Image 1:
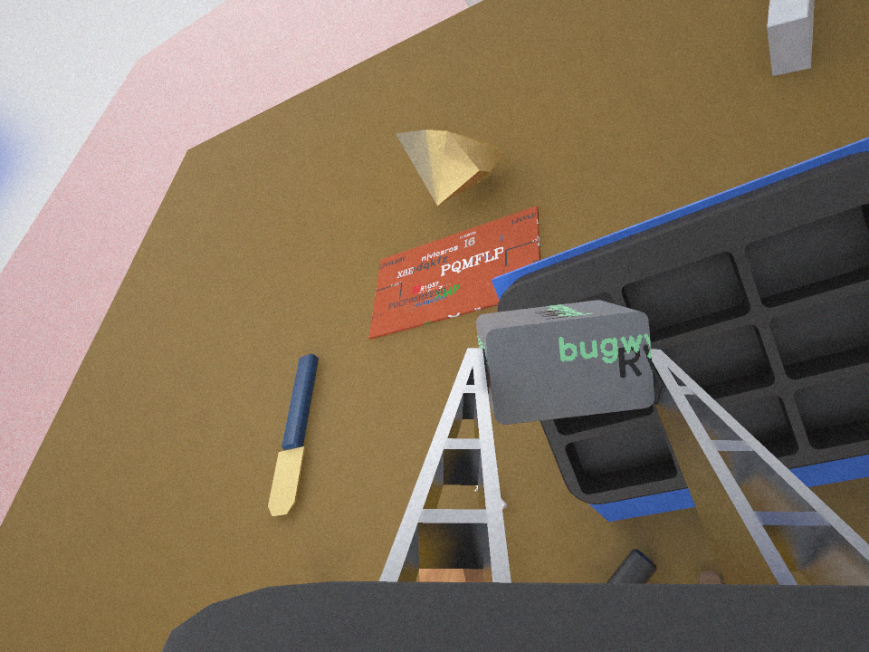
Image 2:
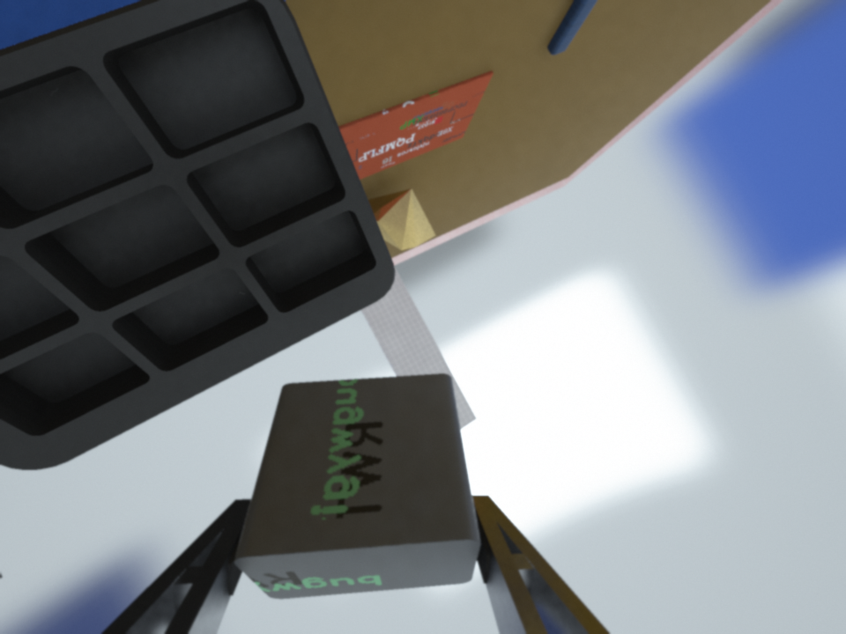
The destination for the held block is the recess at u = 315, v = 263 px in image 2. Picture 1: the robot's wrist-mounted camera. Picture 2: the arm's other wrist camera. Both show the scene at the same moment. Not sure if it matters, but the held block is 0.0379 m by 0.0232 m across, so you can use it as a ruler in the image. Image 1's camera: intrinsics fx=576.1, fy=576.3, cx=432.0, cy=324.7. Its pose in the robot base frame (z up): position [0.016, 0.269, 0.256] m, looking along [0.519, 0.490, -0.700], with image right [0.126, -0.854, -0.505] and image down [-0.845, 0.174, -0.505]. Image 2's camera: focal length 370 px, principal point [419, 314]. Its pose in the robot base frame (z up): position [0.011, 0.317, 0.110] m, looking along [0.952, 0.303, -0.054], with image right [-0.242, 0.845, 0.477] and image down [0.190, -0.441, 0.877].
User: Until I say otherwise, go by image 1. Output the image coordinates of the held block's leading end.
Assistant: [544, 346]

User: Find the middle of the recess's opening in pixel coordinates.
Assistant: [571, 334]

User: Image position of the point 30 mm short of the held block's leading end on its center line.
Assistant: [567, 366]

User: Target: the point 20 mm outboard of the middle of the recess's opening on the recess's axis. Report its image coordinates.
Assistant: [565, 350]

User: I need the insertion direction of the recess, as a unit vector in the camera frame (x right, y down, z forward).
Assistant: [0.33, -0.26, 0.91]

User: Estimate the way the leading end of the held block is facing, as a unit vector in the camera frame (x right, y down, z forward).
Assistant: [0.01, -0.12, 0.99]

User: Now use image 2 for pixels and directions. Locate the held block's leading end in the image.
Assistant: [372, 409]

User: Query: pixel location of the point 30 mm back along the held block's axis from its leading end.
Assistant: [366, 552]

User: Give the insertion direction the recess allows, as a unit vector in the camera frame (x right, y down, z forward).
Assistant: [-0.40, -0.50, 0.77]

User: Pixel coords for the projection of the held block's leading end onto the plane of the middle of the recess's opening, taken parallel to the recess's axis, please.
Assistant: [323, 296]

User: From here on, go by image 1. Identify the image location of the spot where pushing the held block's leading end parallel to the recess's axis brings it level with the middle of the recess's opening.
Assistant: [567, 302]

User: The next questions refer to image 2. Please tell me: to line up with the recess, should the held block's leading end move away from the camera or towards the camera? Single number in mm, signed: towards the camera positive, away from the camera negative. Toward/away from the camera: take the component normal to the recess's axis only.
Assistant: 13

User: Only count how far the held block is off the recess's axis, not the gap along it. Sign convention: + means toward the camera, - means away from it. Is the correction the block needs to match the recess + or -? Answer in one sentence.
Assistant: The correction is +.

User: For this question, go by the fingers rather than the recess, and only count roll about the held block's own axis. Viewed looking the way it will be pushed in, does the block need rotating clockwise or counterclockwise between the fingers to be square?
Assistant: clockwise

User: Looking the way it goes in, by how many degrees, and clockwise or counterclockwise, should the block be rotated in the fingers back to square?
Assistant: It should be rotated 7° clockwise back to square.

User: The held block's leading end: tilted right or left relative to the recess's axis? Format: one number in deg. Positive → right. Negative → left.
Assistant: 21

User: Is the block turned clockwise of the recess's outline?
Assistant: Yes.

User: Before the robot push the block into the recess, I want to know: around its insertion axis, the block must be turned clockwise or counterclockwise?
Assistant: Counterclockwise

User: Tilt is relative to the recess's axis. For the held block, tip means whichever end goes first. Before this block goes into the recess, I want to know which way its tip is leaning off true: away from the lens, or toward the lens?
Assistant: Toward the lens

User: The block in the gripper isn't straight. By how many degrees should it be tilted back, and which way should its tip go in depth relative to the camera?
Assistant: 3°, tip away from the camera
